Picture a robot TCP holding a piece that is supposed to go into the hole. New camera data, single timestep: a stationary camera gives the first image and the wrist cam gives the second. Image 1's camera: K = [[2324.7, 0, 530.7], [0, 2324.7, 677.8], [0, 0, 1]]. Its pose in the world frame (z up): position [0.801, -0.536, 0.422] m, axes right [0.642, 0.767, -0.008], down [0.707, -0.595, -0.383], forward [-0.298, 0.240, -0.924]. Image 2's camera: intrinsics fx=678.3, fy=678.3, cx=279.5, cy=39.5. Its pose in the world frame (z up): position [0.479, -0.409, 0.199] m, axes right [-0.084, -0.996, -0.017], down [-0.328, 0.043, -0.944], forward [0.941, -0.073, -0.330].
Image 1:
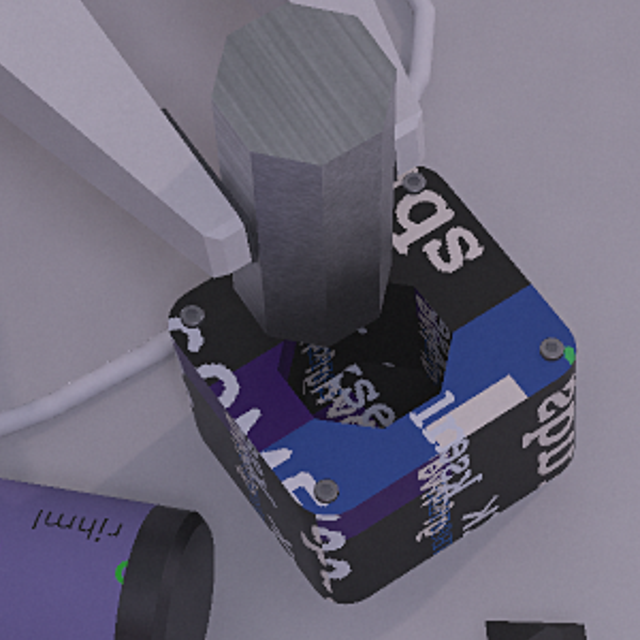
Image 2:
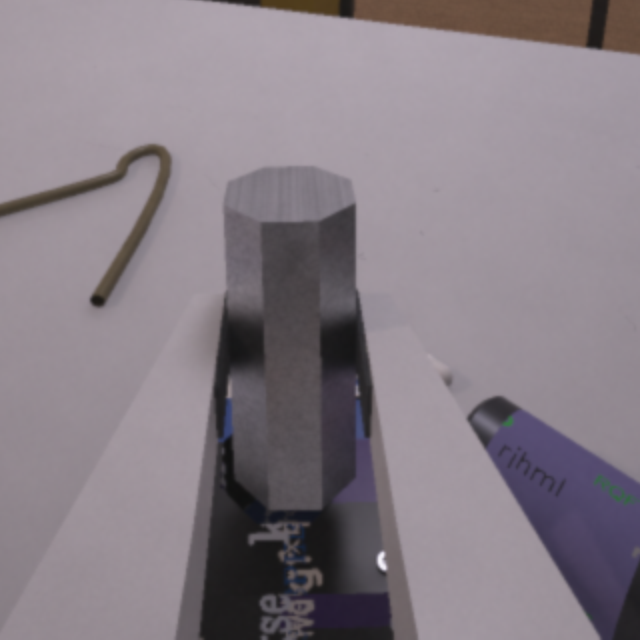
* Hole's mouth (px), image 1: (365, 351)
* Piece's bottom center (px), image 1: (313, 275)
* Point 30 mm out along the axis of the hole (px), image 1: (352, 265)
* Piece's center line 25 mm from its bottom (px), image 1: (310, 210)
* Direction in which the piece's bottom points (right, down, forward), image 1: [-0.07, 0.29, 0.96]
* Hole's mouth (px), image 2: (283, 461)
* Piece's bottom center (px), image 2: (294, 458)
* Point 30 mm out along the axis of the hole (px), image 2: (281, 369)
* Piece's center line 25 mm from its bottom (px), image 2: (293, 363)
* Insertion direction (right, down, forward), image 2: [0.02, 0.94, 0.33]
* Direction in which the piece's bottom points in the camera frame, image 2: [0.02, 0.98, 0.21]
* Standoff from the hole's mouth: 14.9 mm
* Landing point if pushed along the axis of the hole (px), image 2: (295, 504)
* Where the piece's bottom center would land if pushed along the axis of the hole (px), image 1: (320, 318)

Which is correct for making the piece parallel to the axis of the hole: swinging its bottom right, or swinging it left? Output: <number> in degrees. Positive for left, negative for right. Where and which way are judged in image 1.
-3

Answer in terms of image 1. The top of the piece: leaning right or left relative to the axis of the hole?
Right

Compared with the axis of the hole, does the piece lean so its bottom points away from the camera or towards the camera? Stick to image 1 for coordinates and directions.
Away

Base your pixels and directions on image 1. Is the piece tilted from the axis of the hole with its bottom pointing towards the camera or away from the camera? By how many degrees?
6 degrees away

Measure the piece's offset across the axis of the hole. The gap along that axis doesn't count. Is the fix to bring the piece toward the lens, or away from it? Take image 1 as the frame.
Toward the lens, 8.8 mm.

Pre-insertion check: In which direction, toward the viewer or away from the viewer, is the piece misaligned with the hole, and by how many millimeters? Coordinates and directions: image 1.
Away from the viewer, 8.8 mm
